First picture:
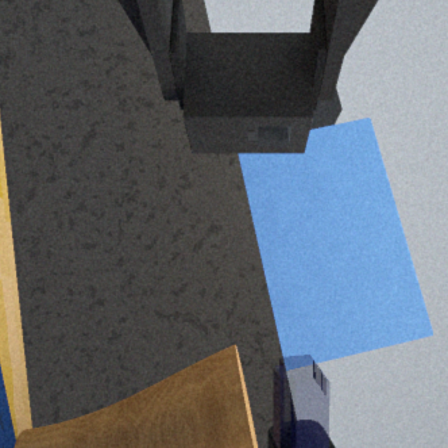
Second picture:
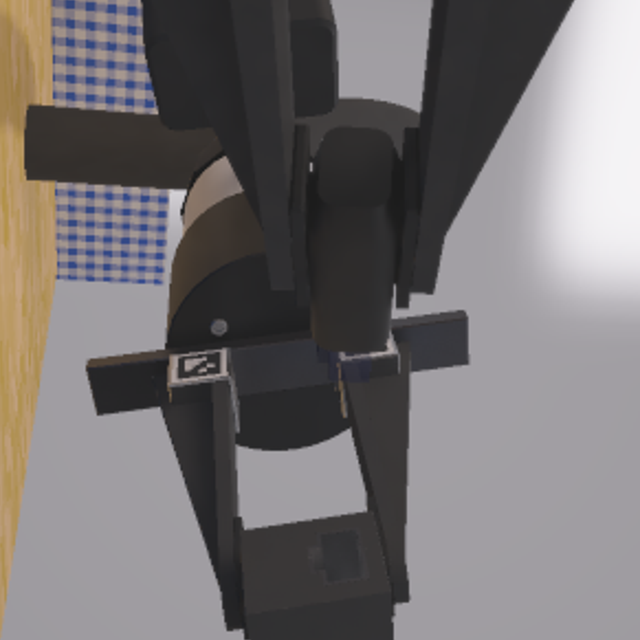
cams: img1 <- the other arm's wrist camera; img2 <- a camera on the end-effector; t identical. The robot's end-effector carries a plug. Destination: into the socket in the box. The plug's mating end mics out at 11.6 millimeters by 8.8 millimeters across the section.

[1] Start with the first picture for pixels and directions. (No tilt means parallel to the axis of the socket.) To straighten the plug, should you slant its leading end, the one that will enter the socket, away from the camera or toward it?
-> away
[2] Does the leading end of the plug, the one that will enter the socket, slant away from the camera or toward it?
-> toward
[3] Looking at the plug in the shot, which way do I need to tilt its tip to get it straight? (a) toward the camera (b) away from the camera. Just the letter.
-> b
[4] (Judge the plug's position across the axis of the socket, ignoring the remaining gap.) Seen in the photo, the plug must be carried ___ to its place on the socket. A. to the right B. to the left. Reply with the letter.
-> B
